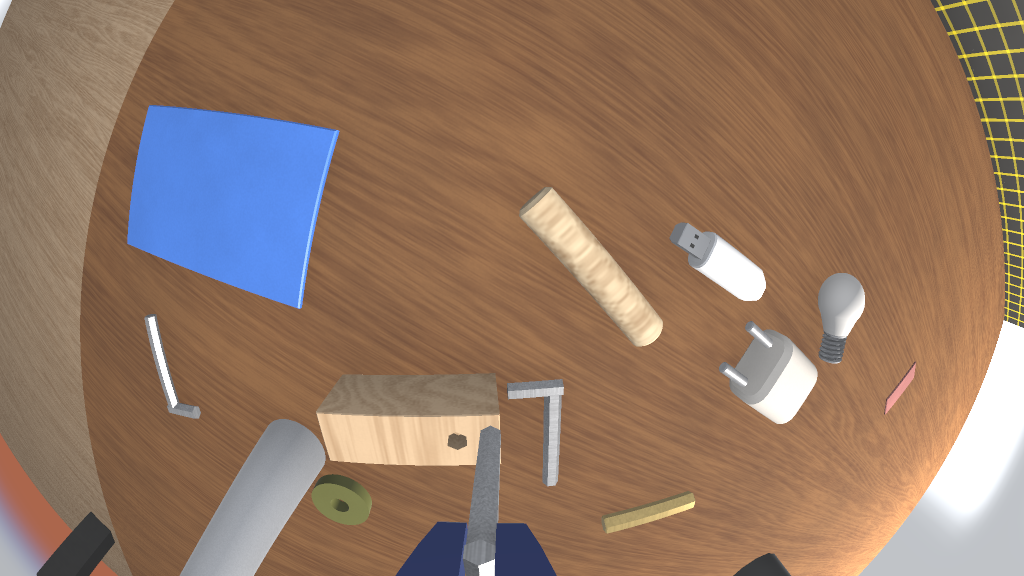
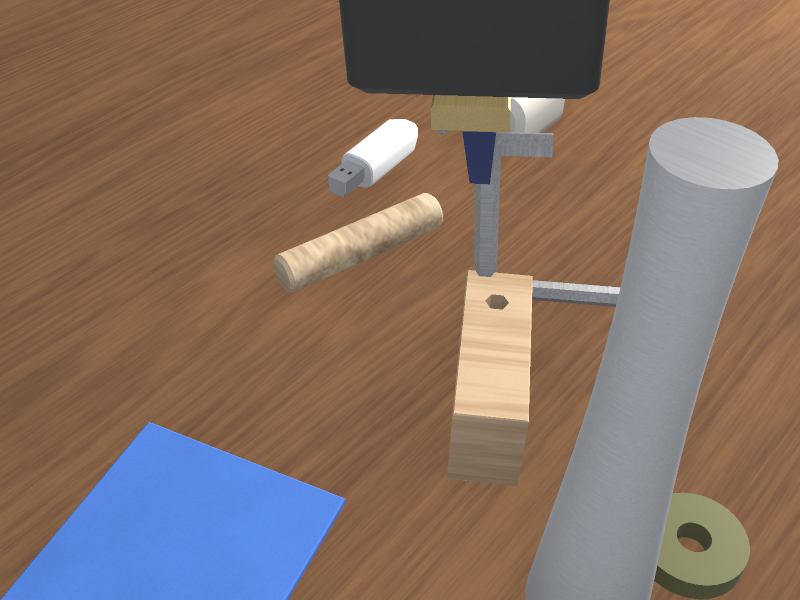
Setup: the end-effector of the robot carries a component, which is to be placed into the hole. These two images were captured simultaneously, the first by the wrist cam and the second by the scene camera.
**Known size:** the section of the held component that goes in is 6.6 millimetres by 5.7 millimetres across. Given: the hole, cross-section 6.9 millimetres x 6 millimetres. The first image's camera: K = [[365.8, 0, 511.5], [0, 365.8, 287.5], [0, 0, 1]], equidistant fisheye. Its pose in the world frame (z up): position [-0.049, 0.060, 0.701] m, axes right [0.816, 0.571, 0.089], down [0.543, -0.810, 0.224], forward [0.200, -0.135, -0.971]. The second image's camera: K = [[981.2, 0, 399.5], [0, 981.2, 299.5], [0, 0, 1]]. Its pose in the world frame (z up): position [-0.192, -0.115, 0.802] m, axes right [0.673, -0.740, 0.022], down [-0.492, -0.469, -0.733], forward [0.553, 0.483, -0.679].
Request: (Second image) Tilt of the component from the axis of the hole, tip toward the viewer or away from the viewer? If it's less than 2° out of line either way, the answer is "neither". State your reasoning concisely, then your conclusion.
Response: If it were straight, the component would be seen about 49° from end-on
It's seen about 45° from end-on
Its back end leans 49 - 45 = 4° toward the viewer, so its tip points away from the viewer
Answer: away

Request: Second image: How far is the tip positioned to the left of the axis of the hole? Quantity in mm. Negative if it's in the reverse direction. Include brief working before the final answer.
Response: Tip at (485, 270), hole at (497, 301)
Gap along the axis ≈ 2.5 mm
Pushed straight in, it lands at (484, 277)
Its miss has a component of 14.9 px to the left
Scale that way ≈ 3.45 px/mm
Offset = 14.9 / 3.45 = 4.3 mm
Answer: +4.3

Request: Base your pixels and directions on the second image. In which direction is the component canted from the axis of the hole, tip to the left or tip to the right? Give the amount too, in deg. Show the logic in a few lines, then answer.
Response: Tip at (485, 270)
30 mm back along its center line: (487, 192)
If it were straight, that would be at (494, 187)
The difference has a component of 6.4 px to the left
At about 3.69 px/mm, that's 6.4 / 3.69 = 1.7 mm
Its back end leans asin(1.7 / 30) = 3° that way, so its tip points to the right
Answer: right, 3°

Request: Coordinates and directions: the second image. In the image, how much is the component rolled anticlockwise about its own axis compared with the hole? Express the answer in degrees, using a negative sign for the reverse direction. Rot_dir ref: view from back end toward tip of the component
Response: 0

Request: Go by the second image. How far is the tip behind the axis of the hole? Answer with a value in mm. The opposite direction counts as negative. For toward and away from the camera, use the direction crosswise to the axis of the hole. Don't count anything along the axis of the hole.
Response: +10.2

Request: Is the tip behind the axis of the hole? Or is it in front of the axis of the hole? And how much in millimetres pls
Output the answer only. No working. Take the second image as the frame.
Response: behind, 10.2 mm
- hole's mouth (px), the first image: (456, 441)
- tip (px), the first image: (490, 434)
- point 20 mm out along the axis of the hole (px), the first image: (453, 486)
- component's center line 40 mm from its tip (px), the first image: (482, 536)
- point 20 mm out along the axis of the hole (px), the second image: (503, 248)
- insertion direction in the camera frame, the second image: [-0.02, 0.73, 0.68]
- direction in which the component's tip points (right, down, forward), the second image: [0.05, 0.68, 0.73]
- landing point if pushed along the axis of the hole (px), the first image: (490, 429)
